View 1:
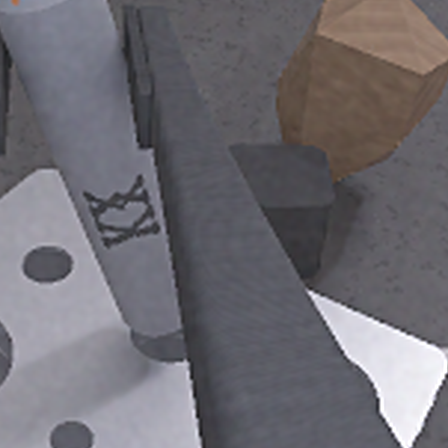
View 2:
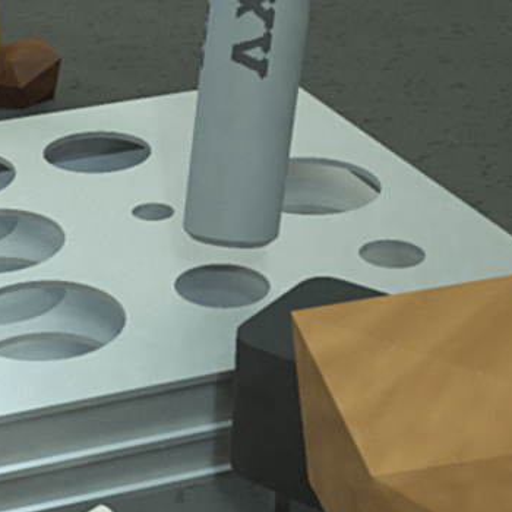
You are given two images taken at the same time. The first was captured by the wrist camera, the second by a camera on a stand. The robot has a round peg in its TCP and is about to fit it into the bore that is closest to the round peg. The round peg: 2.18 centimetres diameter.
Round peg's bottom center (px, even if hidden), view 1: (161, 306)
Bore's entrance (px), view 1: (170, 331)
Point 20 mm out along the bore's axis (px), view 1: (173, 282)
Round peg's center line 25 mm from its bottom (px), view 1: (139, 247)
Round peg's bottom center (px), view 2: (229, 239)
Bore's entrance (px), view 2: (222, 285)
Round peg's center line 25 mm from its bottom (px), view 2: (242, 129)
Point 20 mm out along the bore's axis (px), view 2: (225, 206)
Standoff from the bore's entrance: 10.7 mm
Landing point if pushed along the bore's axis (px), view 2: (227, 280)
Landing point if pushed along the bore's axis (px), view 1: (160, 331)
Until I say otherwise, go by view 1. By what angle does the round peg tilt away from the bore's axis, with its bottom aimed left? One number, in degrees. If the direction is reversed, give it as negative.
-14.4
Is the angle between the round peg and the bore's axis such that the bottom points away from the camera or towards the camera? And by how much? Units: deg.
4.2 deg away
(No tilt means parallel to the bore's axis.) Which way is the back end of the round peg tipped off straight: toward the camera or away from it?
The back end is tipped toward the camera.
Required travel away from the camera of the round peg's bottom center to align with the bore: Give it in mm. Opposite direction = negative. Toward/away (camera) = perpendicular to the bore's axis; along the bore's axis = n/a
0.3
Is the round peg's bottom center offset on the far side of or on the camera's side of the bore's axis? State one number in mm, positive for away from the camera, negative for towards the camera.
-0.3
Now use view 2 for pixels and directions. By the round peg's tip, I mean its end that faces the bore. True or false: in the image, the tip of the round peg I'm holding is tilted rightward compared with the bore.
False
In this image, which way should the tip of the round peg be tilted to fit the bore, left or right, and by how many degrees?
Right, 4.5 degrees
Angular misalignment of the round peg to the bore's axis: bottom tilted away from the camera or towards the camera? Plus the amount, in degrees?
14.3 deg towards
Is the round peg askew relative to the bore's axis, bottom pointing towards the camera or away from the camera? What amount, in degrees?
14.3 deg towards
